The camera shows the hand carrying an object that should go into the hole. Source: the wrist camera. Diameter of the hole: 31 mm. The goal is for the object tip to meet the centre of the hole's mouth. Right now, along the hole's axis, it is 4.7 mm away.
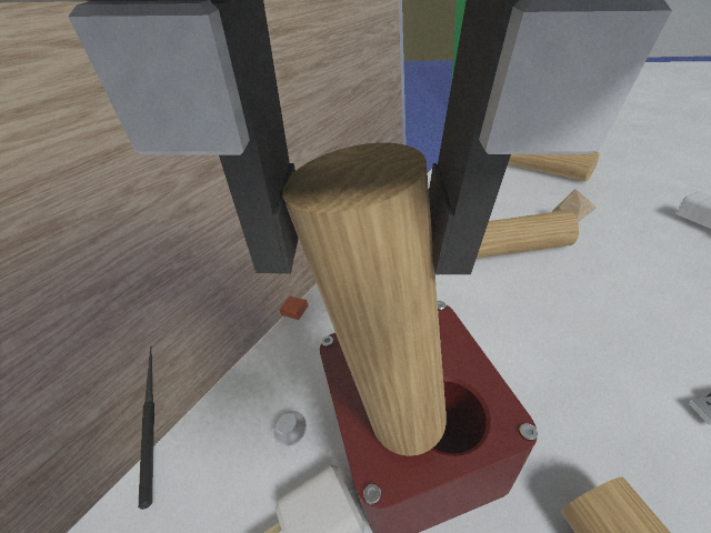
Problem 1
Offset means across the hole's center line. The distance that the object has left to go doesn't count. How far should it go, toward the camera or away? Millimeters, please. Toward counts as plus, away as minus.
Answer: -5.8 mm
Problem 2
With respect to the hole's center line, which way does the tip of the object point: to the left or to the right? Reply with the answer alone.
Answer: right
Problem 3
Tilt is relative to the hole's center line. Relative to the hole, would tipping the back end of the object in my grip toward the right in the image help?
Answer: Yes
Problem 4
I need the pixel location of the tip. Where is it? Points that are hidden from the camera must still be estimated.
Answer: (407, 415)
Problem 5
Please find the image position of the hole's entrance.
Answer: (447, 412)
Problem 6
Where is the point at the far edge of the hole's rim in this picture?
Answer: (447, 379)
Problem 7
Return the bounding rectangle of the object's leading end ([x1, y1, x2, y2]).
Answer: [371, 382, 446, 455]
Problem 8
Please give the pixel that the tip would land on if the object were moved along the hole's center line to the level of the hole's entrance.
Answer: (408, 421)
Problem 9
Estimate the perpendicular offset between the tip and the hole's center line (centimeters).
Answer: 1.70
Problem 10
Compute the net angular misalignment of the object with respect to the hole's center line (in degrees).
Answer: 5
